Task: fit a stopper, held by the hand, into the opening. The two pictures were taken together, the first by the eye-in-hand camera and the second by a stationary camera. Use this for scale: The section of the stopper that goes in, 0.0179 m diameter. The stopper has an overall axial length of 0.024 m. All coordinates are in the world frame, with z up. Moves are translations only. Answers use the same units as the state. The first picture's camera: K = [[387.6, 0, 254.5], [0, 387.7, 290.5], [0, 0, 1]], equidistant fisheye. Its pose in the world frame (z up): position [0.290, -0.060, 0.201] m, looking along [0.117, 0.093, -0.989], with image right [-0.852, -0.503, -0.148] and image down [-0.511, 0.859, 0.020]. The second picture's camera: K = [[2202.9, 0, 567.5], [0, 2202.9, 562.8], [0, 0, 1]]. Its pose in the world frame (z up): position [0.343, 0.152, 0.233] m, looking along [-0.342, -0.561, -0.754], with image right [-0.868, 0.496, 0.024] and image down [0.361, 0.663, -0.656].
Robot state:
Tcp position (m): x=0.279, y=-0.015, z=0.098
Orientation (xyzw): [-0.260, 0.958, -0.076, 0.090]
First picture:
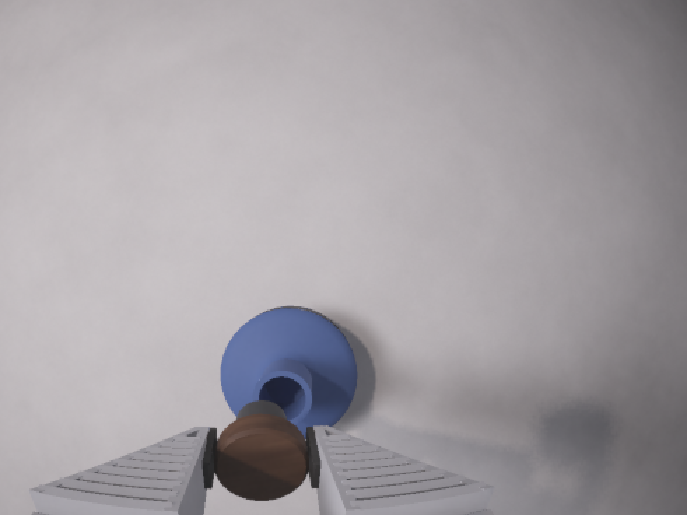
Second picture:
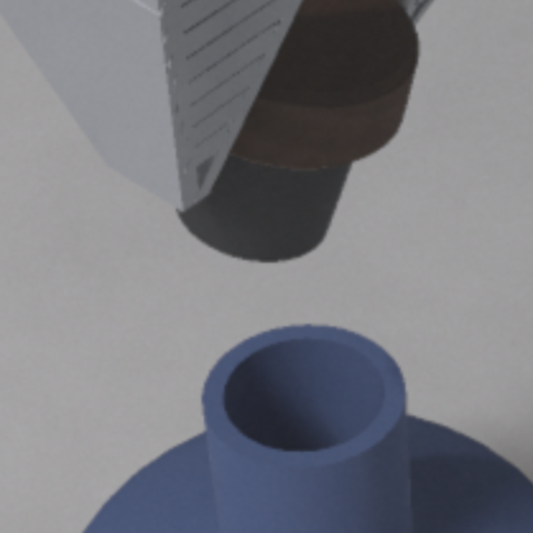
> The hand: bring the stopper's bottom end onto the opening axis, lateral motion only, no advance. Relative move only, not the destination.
x=-0.004, y=-0.001, z=0.000
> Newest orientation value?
[-0.260, 0.958, -0.076, 0.090]
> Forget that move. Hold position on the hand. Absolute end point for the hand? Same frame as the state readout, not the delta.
x=0.279, y=-0.015, z=0.098
